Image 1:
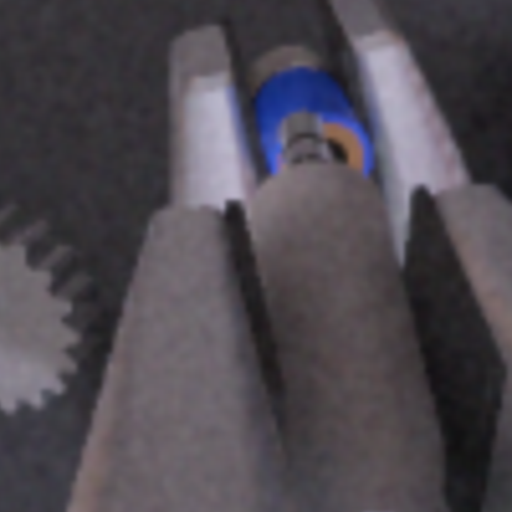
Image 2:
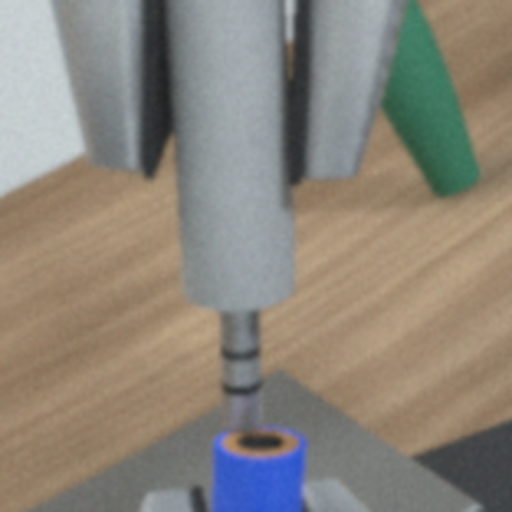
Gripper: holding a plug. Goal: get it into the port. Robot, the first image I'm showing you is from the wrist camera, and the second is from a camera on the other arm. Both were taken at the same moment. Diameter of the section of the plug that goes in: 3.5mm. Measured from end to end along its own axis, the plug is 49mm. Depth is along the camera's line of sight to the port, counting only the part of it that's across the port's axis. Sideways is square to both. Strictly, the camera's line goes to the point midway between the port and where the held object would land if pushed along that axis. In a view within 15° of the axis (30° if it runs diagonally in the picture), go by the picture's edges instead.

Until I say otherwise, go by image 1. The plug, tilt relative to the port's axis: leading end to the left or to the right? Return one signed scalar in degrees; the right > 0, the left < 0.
6
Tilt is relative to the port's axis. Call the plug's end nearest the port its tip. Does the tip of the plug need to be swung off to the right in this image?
No.
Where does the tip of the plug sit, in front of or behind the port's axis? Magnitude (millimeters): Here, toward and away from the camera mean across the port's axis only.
3.5 mm in front
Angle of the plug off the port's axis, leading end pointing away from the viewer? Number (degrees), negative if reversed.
-9
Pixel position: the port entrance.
x=321, y=160
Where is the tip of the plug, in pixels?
x=301, y=127
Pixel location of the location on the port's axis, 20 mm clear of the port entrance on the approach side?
x=361, y=251
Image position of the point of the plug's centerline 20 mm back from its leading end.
x=323, y=263
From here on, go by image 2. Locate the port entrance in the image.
x=260, y=442
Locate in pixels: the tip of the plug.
x=242, y=426
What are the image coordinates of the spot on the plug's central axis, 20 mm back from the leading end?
x=236, y=220
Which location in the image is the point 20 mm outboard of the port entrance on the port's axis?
x=266, y=218
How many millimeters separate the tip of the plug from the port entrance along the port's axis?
0.3 mm
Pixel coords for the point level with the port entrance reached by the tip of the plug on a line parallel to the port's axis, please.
x=242, y=429
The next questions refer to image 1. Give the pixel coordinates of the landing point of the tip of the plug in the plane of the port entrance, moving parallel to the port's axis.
x=300, y=126
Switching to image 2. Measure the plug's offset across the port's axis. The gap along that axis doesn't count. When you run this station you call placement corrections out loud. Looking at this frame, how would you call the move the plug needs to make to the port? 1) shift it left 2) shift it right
2
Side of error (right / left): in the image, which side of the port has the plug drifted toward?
Left
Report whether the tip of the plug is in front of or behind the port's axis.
behind
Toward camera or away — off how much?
3.1 mm away from the camera.
